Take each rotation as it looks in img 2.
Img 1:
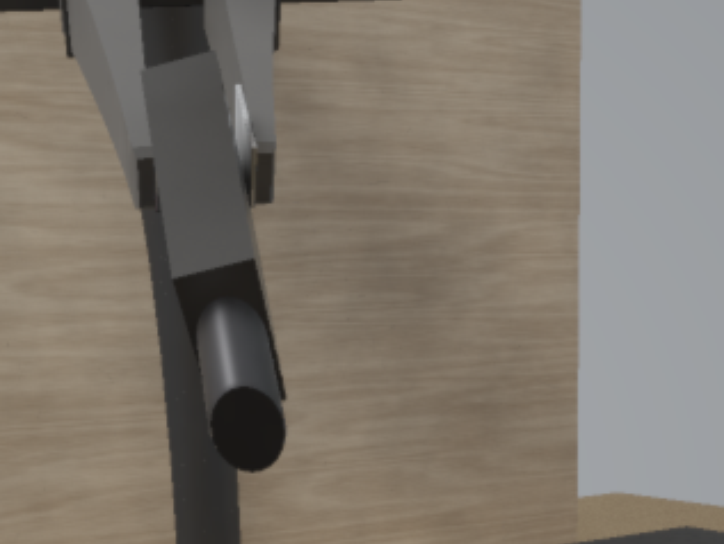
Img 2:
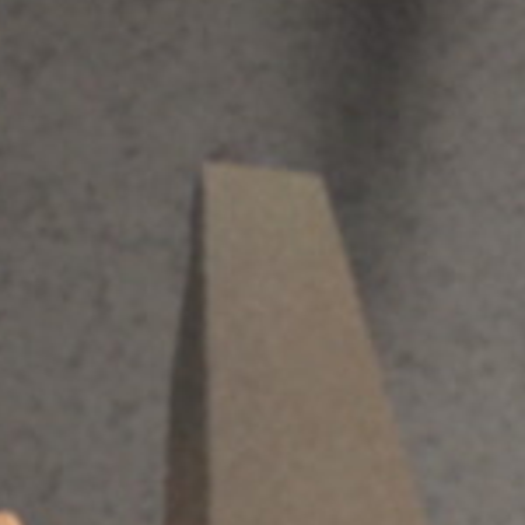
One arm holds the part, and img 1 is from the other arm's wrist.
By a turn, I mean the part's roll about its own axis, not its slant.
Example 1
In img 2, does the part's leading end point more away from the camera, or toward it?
away
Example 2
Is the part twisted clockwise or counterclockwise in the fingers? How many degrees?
clockwise, 13 degrees
